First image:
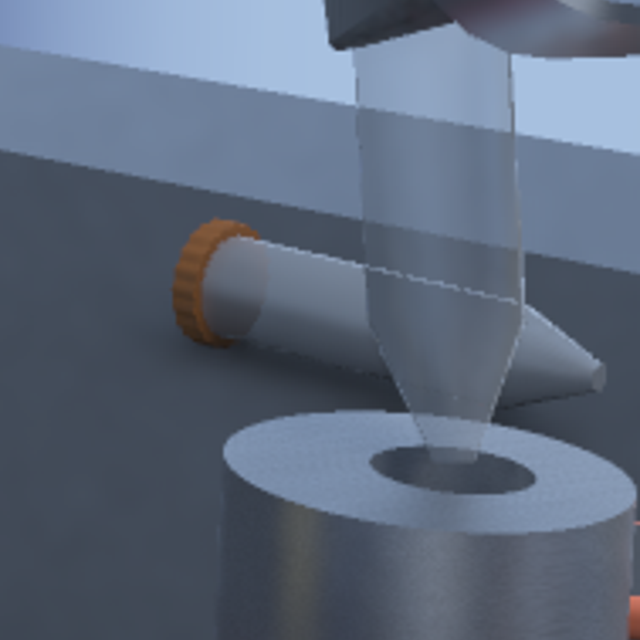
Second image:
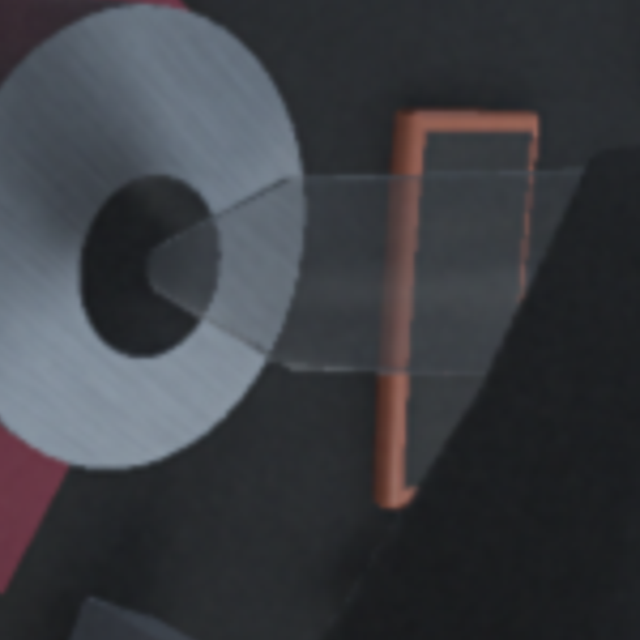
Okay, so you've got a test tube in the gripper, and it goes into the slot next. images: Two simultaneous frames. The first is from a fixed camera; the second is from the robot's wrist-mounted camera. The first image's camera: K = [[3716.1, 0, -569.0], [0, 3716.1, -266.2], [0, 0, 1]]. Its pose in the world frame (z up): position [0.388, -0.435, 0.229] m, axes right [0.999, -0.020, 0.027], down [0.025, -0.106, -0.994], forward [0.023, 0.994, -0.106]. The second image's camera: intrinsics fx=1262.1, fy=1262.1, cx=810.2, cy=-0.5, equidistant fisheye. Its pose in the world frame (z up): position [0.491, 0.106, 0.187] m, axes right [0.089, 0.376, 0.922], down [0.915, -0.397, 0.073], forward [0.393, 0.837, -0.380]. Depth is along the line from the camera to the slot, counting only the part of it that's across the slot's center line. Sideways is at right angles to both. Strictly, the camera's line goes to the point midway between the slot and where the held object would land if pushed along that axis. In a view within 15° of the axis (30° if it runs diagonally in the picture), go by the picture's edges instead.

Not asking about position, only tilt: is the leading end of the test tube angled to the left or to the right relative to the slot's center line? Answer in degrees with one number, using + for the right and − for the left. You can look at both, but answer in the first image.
6
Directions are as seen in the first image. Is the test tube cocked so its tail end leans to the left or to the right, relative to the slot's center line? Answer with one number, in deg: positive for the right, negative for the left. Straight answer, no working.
-6
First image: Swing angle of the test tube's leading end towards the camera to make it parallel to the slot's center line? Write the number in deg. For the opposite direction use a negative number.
-16
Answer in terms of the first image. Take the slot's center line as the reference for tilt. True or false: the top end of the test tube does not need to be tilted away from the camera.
True
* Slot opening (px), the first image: [452, 469]
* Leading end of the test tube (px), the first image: [453, 462]
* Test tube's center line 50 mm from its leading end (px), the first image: [438, 175]
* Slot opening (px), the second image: [152, 267]
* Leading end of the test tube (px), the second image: [159, 269]
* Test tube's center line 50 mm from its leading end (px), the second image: [460, 273]
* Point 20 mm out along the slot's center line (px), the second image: [239, 297]
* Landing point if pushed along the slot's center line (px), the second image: [155, 267]
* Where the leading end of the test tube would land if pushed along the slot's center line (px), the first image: [453, 469]
